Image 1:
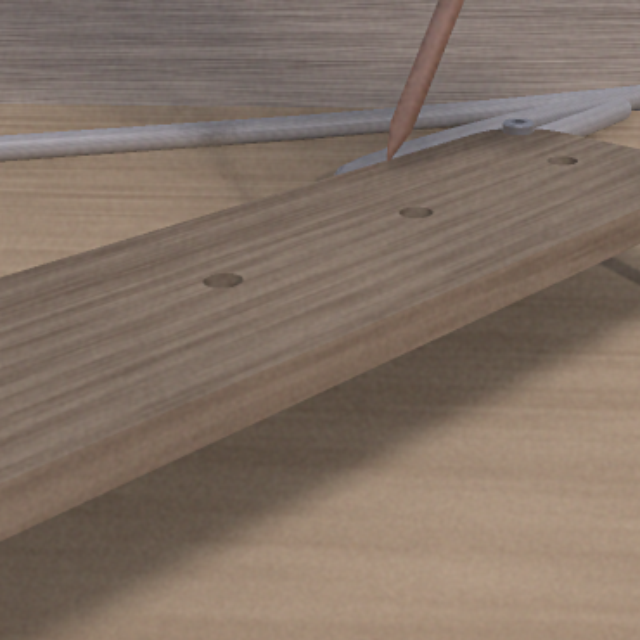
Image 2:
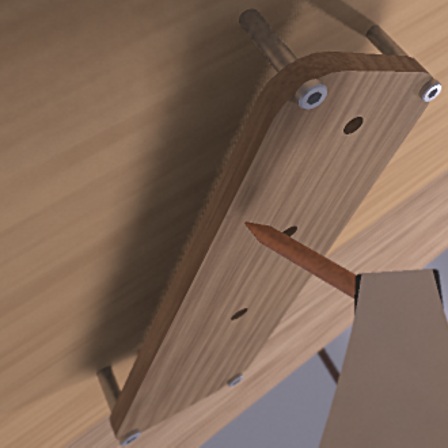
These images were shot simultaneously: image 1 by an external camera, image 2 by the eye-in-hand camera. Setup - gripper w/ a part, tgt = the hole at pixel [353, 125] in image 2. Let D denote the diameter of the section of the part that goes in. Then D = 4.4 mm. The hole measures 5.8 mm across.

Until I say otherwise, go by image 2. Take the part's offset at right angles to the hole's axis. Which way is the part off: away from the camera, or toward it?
away
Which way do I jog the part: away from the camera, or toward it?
toward
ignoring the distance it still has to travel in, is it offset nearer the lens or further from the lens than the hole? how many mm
further from the lens, 5.2 mm
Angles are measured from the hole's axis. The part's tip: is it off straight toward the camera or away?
Away, by 8°.
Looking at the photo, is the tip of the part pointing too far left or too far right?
It's pointing too far left.
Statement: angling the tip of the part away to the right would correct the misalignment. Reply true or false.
true
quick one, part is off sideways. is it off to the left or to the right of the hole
to the left
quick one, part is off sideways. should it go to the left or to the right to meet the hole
to the right
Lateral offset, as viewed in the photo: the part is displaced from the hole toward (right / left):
Left
